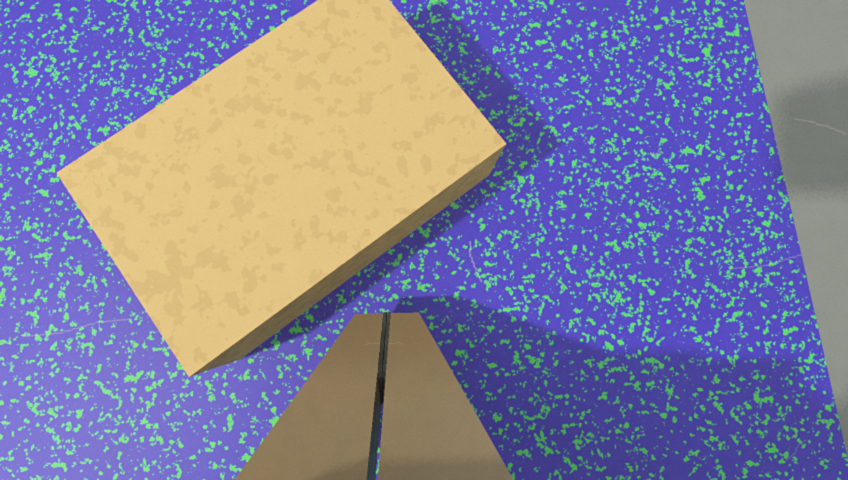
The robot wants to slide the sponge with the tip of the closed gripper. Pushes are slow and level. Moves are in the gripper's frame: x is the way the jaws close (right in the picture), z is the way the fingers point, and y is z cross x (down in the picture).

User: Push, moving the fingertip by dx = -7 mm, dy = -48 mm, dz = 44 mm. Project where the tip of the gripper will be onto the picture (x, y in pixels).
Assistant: (363, 113)

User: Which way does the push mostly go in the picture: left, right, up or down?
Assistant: up

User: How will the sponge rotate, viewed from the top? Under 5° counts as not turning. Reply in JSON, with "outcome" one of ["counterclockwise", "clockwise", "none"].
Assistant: {"outcome": "counterclockwise"}
